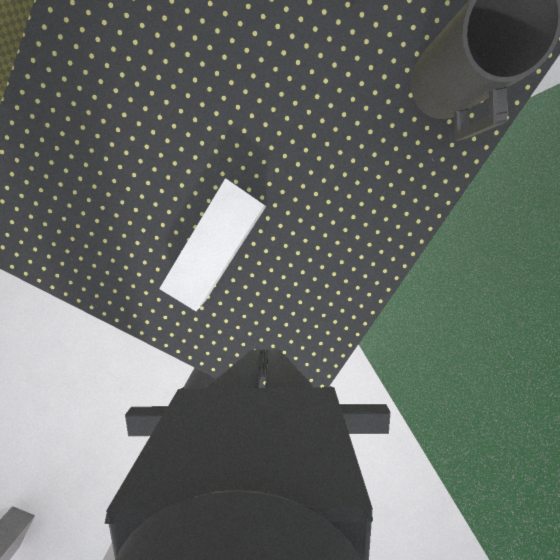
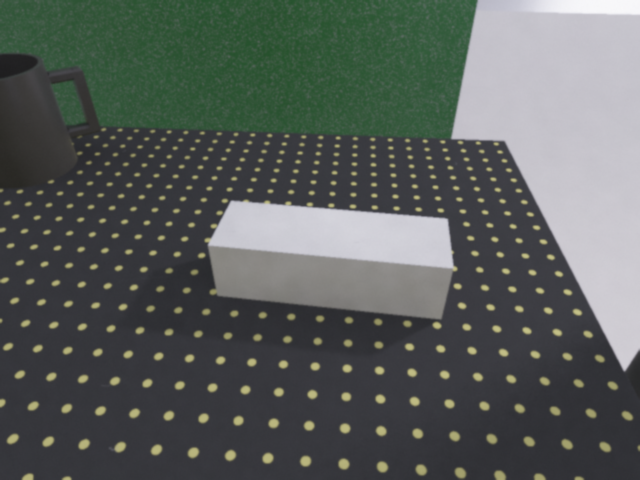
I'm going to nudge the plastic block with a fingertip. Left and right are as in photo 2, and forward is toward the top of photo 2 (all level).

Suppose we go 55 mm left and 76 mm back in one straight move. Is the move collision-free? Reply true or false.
true
